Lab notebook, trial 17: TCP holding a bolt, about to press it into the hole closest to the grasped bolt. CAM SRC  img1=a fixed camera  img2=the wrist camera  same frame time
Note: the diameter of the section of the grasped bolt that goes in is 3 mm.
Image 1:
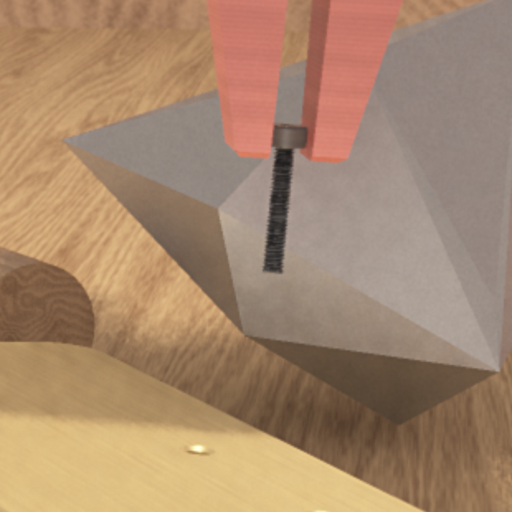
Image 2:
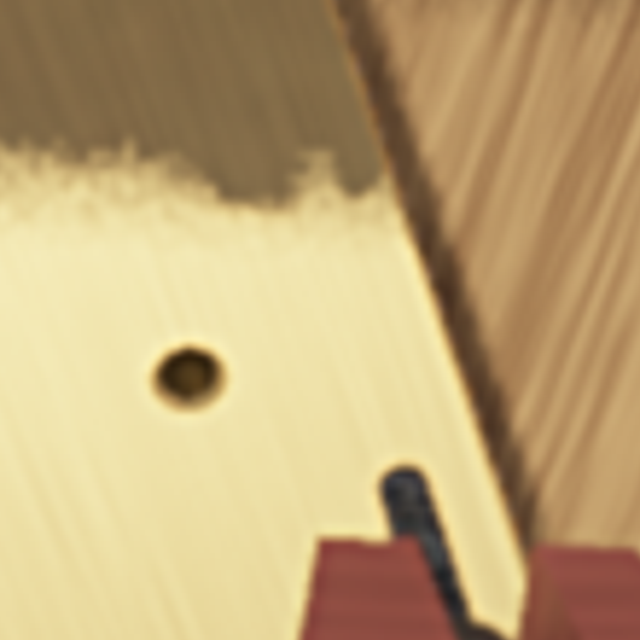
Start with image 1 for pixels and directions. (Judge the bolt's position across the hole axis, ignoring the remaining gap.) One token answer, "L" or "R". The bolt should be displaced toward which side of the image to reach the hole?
L
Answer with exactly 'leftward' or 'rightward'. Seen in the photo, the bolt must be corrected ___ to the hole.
leftward
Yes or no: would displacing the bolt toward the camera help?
Yes
